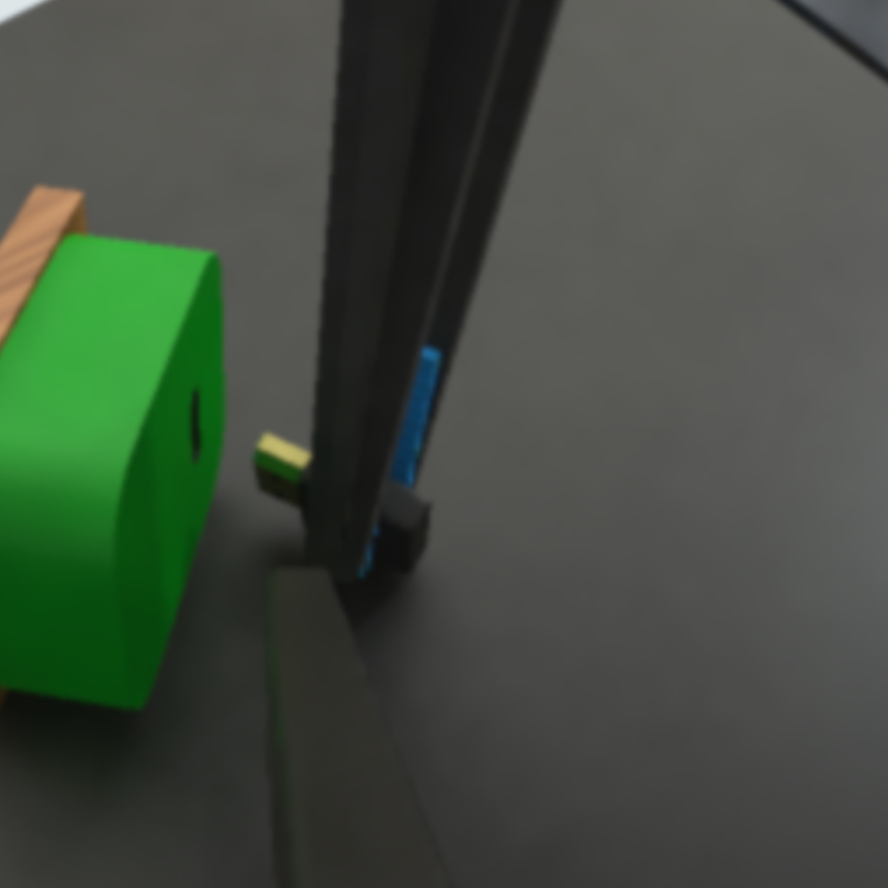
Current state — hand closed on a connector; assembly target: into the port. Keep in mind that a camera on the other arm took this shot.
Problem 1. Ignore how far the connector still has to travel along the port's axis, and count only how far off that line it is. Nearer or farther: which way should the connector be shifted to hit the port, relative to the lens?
Nearer
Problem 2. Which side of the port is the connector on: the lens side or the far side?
the far side
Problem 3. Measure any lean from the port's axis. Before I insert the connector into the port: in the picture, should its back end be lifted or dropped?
Lifted
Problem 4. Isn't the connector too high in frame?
No
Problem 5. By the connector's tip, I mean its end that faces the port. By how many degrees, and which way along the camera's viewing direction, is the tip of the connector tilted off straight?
11° away from the camera
